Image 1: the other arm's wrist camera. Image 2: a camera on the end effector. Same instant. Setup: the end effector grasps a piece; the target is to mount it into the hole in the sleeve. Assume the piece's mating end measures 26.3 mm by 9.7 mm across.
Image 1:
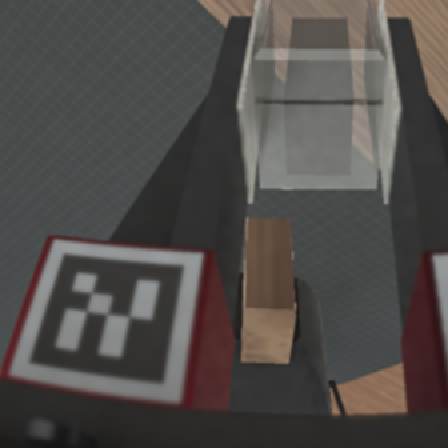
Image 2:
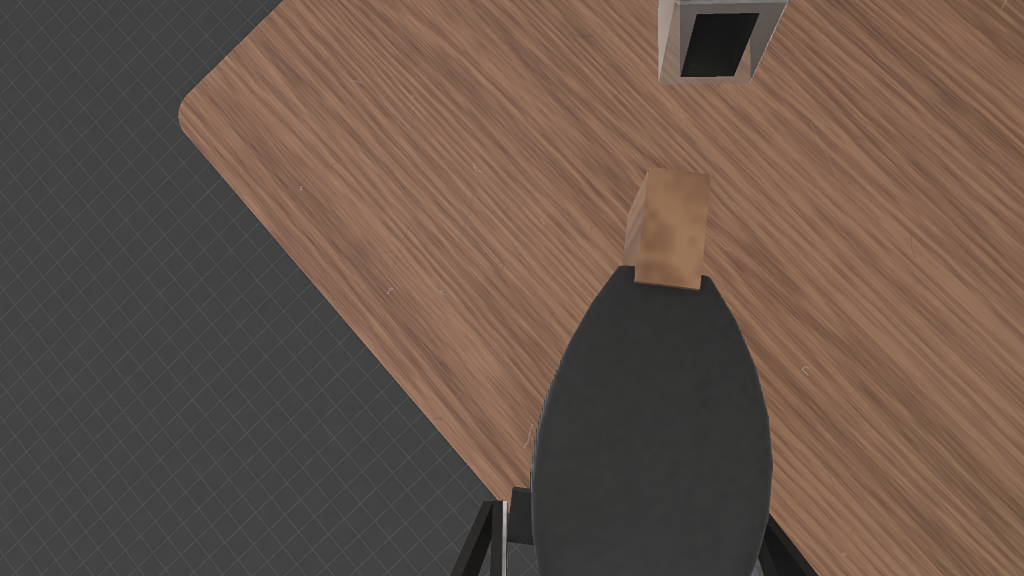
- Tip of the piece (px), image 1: [269, 260]
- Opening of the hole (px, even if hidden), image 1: [318, 126]
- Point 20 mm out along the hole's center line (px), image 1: [318, 207]
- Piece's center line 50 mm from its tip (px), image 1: [258, 383]
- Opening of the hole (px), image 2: [716, 47]
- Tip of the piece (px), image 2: [666, 192]
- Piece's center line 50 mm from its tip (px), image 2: [634, 491]
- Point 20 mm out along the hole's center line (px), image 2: [718, 154]
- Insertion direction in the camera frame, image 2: [0.02, -0.99, 0.15]
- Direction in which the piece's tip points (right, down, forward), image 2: [0.13, -0.98, 0.16]
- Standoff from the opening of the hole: 29 mm
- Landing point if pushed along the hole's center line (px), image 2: [665, 31]
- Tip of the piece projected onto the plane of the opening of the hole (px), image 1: [261, 149]
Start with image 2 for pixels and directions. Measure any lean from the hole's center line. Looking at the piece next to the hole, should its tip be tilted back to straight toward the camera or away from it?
Its tip should be tilted back toward the camera.
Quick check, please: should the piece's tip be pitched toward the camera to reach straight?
Yes
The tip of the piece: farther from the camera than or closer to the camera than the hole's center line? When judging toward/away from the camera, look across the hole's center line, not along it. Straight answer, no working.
Closer
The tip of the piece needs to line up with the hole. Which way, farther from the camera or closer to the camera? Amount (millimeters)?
Farther, 8 mm
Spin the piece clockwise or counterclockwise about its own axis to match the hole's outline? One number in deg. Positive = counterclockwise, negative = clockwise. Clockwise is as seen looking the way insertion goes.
4
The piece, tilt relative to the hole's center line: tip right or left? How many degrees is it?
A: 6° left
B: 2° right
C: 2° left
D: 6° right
D
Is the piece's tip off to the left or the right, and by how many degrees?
The right, 6°
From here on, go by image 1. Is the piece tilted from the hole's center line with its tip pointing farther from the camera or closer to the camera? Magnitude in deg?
Farther, 1°
